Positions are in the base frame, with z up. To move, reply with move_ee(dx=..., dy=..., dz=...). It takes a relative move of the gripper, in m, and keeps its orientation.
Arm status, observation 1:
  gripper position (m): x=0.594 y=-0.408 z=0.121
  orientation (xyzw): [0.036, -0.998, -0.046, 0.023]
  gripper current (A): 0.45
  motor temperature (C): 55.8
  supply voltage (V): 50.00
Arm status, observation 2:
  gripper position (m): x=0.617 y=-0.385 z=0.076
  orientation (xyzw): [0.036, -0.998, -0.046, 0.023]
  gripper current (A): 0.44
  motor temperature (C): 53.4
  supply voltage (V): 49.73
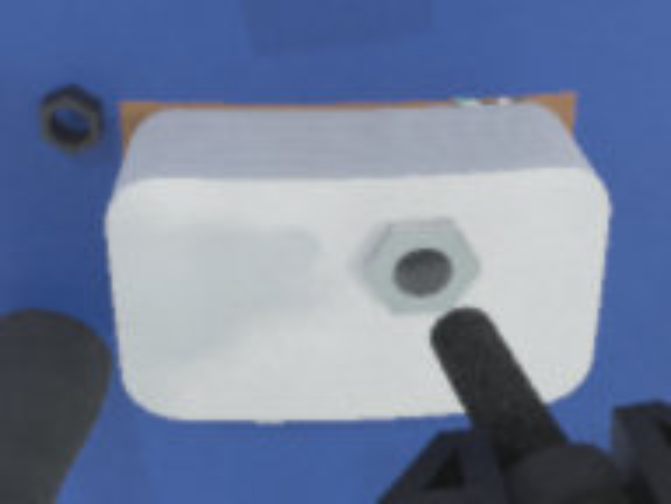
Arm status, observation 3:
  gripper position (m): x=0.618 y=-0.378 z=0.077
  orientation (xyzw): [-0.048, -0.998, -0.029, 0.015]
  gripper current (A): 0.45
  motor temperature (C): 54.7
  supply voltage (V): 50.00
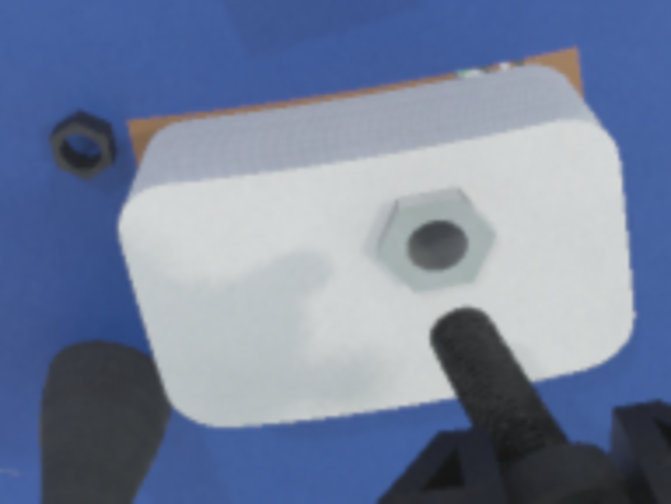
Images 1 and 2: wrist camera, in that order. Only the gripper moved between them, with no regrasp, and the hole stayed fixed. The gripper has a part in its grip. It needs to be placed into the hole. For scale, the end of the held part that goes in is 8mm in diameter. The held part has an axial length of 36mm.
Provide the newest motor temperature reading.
54.7 C

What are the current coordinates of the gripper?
x=0.618 y=-0.378 z=0.077
